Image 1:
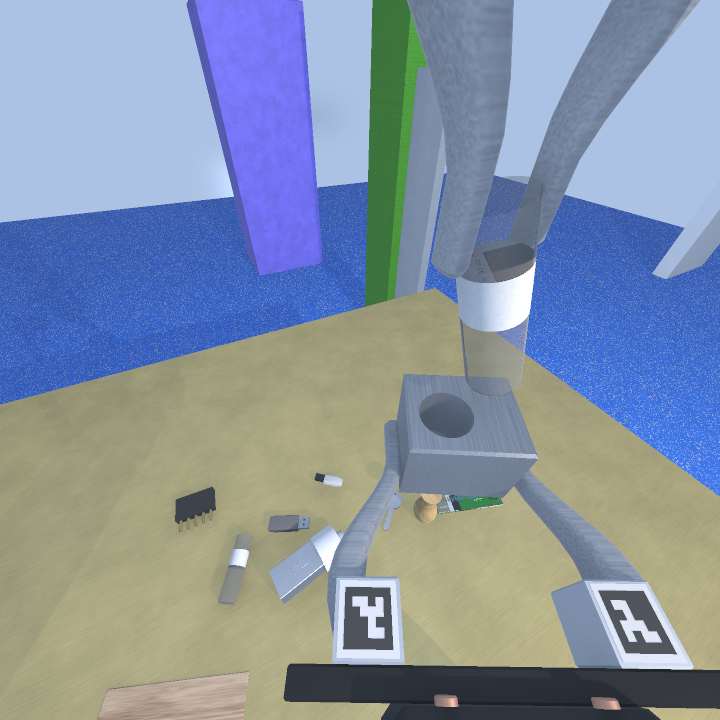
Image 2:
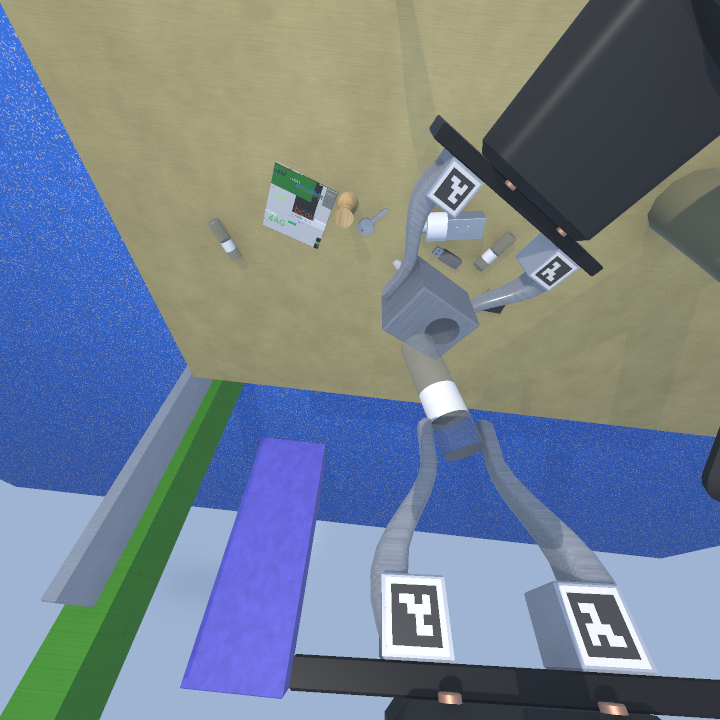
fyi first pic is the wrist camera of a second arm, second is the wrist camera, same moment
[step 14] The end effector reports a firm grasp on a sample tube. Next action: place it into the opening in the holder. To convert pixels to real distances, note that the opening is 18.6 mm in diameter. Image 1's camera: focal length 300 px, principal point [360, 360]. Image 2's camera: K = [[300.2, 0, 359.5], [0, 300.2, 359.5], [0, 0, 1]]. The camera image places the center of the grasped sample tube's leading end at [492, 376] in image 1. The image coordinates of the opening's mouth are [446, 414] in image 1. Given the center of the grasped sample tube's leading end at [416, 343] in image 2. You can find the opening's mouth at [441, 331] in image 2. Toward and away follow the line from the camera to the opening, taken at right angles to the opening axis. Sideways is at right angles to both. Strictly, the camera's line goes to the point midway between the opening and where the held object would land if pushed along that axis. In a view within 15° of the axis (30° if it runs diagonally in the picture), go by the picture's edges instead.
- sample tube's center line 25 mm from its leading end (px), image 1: [492, 320]
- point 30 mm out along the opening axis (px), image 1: [468, 351]
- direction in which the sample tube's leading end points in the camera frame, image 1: [0.30, 0.65, 0.69]
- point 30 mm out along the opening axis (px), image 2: [451, 372]
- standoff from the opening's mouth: 12 mm
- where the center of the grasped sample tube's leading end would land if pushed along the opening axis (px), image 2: [414, 328]
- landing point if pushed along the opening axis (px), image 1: [481, 399]

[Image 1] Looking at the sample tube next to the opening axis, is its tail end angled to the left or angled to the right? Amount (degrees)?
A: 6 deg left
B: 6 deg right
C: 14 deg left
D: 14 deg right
C

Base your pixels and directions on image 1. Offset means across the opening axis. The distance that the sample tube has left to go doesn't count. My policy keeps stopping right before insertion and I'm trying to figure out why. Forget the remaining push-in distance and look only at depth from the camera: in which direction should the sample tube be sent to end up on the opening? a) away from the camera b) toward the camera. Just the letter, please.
b

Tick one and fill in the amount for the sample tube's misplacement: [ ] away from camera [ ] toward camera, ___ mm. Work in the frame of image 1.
Away from camera, 13 mm

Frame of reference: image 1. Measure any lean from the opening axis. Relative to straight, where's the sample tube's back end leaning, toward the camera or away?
It's leaning toward the camera.

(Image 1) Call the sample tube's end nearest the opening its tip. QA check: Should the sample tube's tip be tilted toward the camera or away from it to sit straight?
The tip should be tilted 10° toward the camera.

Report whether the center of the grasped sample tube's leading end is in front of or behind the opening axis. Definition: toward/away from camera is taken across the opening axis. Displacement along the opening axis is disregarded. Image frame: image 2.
in front
